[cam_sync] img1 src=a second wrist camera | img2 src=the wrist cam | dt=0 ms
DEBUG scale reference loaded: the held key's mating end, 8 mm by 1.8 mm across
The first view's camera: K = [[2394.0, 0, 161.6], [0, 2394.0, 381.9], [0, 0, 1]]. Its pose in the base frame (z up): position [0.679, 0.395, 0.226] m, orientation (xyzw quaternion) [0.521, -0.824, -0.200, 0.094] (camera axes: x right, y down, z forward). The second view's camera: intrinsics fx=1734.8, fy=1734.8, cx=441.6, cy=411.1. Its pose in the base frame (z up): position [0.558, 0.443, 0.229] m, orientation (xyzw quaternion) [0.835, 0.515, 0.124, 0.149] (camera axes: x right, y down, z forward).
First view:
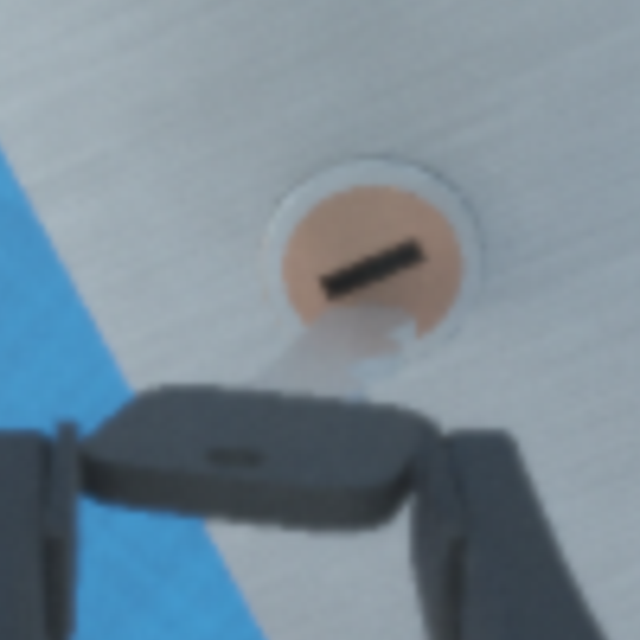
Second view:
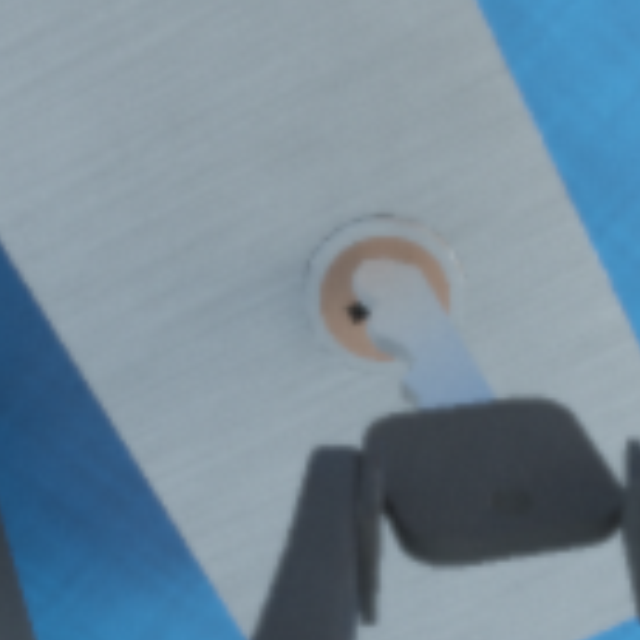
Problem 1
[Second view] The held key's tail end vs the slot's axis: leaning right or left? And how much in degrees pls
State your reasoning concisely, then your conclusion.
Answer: Tip at (374, 267)
30 mm back along its center line: (457, 418)
If it were straight, that would be at (380, 368)
The difference has a component of 74.2 px right
At about 11.16 px/mm, that's 74.2 / 11.16 = 6.6 mm
Its tail end leans asin(6.6 / 30) = 13° that way, so its tip points left
So: 13° right
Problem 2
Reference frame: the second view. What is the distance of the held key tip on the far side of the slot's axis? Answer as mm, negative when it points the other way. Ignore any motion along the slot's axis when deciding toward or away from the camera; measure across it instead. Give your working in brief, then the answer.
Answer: The second view: tip at (374, 267), slot at (385, 299)
The first view: tip at (384, 317), slot at (372, 269)
Let g be the gap along the axis, d the offset away from the second view's camera, and s the offset to the right in the second view
s ≈ -0.9 mm
In the second view it looks -3.4 mm out along the axis: 0.32 g + 0.95 d + 0.01 s = -3.4
In the first view it looks 3.8 mm out along the axis: 0.39 g - 0.92 d - 0.04 s = 3.8
Solving: g = 0.7 mm, d = -3.8 mm
So: -3.8
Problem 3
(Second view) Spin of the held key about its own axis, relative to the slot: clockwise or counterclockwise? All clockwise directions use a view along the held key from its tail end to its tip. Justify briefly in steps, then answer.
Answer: Across its tip, its midline runs from (363, 268) to (385, 265)
Matched to the slot, that would run from (364, 272) to (384, 261)
So it's rolled about 26° clockwise
So: Clockwise
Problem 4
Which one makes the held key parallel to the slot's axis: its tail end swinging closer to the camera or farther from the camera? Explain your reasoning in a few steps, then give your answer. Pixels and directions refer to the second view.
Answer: Tip at (374, 267)
30 mm back along its center line: (457, 418)
If it were straight, that would be at (380, 368)
The difference has a component of 60.4 px farther from the camera
At about 10.38 px/mm, that's 60.4 / 10.38 = 5.8 mm
Its tail end leans asin(5.8 / 30) = 11° that way, so its tip points closer to the camera
So: Closer
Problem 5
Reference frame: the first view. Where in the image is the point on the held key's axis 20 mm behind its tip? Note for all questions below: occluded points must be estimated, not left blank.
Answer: (327, 378)
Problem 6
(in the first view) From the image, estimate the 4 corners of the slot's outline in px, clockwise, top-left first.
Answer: (316, 278), (416, 235), (428, 260), (328, 302)
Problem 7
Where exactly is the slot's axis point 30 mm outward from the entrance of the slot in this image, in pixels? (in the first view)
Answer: (383, 445)
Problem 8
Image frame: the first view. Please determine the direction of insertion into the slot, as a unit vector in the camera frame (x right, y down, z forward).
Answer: [0.05, -0.43, 0.90]
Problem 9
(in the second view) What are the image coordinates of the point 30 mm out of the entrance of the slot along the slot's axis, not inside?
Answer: (393, 405)
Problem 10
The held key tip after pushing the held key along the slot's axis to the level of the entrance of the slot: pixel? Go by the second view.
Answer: (374, 265)
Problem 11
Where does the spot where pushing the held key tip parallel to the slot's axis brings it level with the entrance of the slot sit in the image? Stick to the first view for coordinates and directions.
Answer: (384, 314)
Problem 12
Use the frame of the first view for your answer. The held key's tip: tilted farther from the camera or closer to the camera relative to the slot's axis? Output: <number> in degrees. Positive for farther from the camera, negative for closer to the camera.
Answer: 12
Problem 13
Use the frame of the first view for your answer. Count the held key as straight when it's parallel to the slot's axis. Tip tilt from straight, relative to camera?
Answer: 12° away from the camera.
